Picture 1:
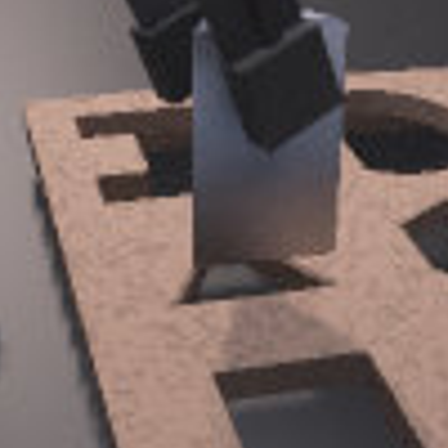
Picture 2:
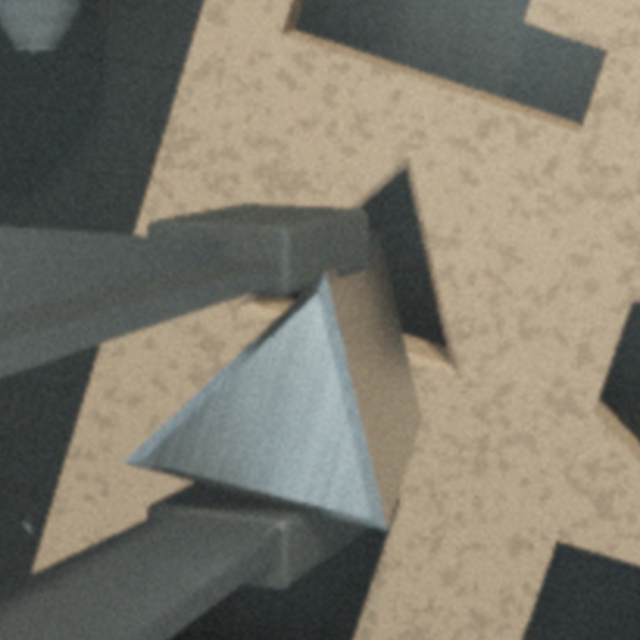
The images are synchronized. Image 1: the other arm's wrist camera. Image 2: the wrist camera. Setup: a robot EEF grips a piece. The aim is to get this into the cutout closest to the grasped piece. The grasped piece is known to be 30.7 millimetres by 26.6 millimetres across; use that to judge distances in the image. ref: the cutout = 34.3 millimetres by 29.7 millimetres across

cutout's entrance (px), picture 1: [243, 268]
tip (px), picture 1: [252, 247]
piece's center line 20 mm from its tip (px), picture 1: [254, 157]
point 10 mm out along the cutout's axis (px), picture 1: [245, 229]
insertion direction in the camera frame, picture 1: [0.00, 0.83, 0.56]
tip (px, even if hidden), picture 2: [343, 334]
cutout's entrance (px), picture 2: [368, 281]
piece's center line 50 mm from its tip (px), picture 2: [277, 424]
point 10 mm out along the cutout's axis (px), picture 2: [355, 300]
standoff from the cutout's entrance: 9.1 mm
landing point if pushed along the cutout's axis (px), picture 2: [356, 314]
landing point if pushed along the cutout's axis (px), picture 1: [249, 283]
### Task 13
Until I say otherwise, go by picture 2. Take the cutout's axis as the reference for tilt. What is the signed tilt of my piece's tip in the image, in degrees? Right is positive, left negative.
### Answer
-4°
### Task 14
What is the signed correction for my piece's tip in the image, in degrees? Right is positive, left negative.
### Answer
4°
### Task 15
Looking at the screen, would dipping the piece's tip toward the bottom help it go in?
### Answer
No
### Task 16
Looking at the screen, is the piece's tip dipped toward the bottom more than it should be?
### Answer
Yes
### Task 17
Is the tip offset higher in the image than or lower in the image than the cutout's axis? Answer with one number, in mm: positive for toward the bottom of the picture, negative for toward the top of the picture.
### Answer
+5.6
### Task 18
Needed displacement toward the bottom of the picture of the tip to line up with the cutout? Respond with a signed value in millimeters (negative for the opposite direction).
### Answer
-5.6
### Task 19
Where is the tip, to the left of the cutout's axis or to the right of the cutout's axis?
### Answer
left
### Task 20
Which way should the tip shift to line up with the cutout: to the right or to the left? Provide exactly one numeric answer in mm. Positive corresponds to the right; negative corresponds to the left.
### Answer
+2.1
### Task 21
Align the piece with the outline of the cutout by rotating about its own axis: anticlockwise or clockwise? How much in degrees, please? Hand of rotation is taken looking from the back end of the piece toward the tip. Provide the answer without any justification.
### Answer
clockwise, 2°
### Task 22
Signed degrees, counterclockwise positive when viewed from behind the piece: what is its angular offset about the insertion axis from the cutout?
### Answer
+2
